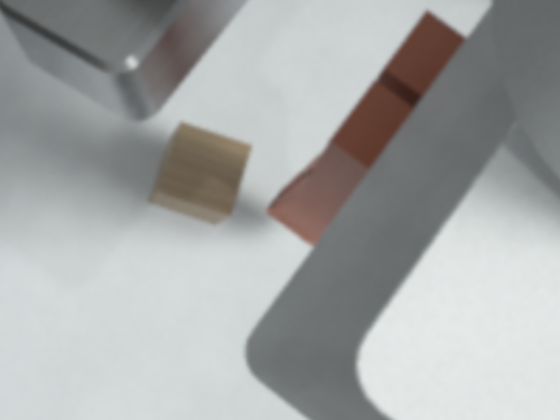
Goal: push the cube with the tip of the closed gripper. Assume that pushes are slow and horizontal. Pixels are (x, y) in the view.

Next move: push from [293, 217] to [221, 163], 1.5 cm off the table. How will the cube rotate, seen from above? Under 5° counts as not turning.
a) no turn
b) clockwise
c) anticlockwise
c
